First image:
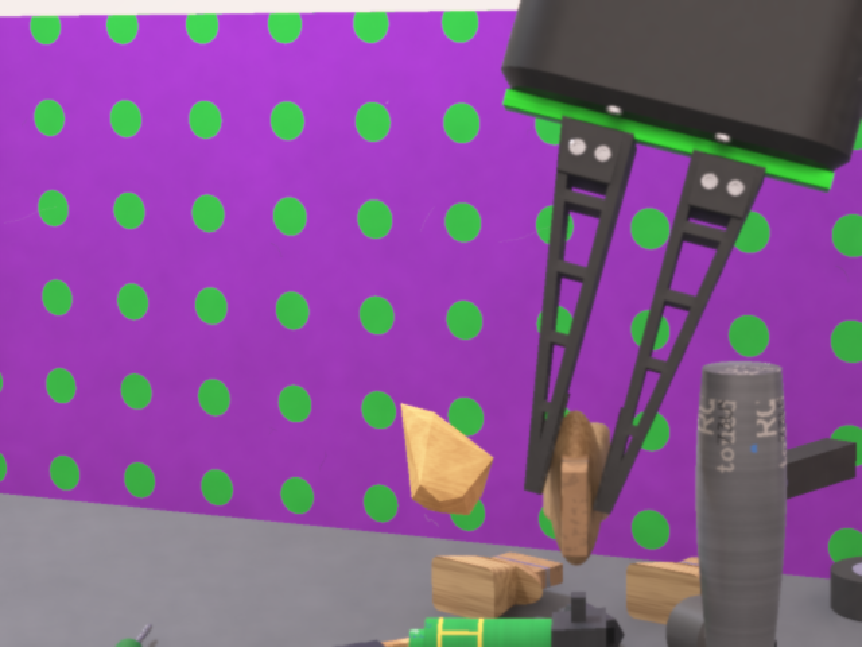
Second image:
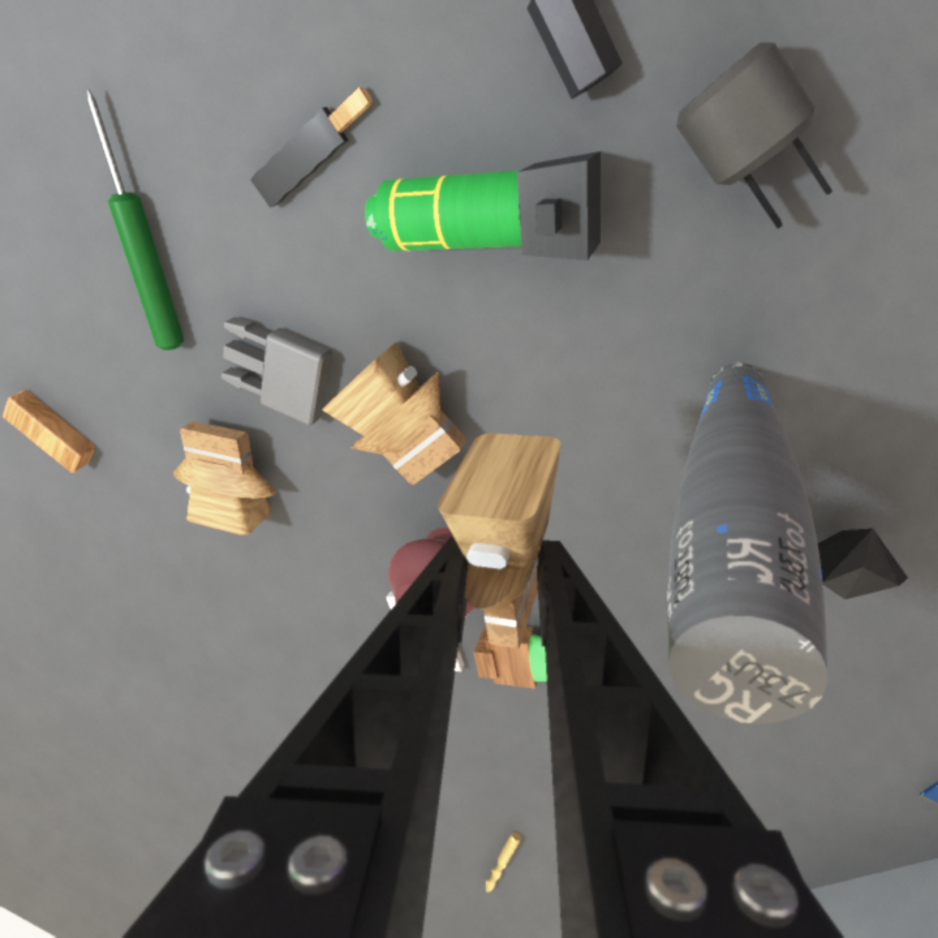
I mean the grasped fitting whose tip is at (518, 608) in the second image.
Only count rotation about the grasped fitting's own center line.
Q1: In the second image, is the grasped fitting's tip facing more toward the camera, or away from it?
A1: Away

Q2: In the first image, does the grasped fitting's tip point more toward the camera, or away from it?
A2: Toward

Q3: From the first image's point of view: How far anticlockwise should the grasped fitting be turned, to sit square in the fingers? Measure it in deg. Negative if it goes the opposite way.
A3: -14

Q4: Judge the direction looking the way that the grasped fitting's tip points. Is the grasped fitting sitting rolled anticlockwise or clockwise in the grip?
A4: Clockwise
